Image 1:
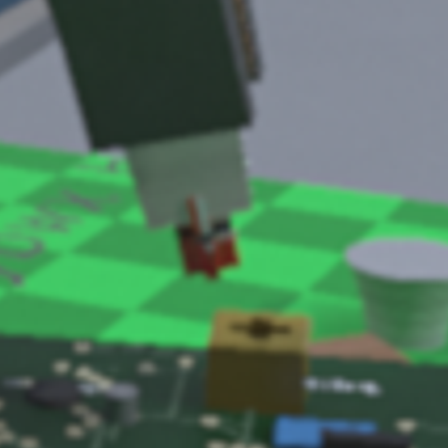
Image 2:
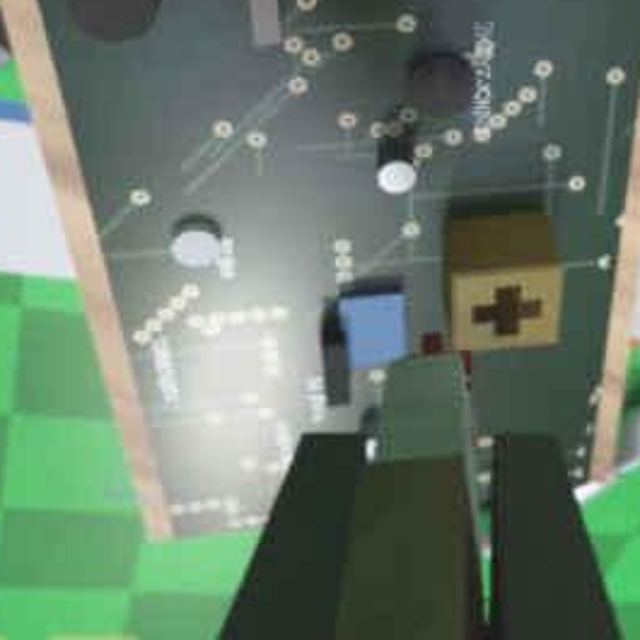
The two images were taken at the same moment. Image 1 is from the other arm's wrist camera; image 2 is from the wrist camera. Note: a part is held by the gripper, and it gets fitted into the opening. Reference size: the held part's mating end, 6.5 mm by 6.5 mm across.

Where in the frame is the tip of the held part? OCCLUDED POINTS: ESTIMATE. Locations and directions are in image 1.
(212, 268)

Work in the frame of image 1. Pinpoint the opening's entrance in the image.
(260, 328)

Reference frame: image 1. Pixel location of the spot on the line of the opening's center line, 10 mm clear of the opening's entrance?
(264, 248)

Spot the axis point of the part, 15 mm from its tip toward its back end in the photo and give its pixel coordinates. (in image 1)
(185, 148)

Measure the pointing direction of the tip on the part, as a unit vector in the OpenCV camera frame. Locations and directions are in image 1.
[0.24, 0.87, 0.42]

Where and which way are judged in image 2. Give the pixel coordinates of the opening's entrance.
(507, 311)

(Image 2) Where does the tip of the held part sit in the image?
(436, 361)

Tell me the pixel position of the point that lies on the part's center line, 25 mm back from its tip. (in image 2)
(427, 594)

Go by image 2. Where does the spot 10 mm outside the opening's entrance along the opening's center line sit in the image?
(526, 389)

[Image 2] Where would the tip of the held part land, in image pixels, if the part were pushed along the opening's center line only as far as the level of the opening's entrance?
(425, 282)

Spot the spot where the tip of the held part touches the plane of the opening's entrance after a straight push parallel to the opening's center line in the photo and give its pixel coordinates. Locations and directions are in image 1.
(209, 351)

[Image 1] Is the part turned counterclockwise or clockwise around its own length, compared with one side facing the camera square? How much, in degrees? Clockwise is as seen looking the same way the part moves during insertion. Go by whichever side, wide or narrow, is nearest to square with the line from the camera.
Can't tell exactly from this view: somewhere between 14° clockwise and 21° counterclockwise. A closer look or another angle would help.

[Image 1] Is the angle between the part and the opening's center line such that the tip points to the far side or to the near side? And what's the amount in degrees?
Far side, 7°

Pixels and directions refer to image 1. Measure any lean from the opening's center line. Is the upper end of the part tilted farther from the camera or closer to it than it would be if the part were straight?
closer

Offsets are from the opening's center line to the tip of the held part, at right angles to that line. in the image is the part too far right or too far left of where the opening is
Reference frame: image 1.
too far left

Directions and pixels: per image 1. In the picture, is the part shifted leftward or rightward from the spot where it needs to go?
It's shifted leftward.

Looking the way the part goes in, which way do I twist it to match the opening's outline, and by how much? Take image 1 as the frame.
Clockwise, 6°

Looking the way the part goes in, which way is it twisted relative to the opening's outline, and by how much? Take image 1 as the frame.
Counterclockwise, 6°

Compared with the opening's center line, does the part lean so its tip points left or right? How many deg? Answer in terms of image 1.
Right, 14°

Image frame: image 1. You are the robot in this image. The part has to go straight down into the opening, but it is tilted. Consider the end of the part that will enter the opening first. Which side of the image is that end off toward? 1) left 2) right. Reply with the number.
2

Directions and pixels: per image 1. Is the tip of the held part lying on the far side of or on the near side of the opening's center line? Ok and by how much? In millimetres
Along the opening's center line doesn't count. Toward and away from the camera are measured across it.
Near side, 8.2 mm

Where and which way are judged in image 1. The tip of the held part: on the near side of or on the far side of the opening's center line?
Near side
